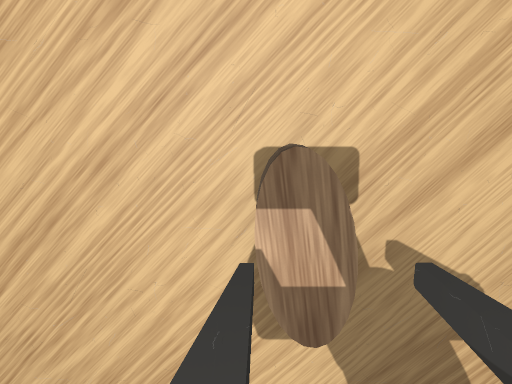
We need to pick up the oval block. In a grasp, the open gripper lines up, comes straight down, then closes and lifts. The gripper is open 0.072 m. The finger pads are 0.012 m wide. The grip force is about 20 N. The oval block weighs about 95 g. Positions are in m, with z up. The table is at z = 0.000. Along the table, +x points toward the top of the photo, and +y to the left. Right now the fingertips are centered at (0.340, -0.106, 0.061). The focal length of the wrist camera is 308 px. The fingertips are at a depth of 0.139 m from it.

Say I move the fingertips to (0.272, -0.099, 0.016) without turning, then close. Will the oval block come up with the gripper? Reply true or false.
false

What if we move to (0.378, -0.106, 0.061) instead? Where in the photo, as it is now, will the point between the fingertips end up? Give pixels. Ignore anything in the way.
(338, 192)
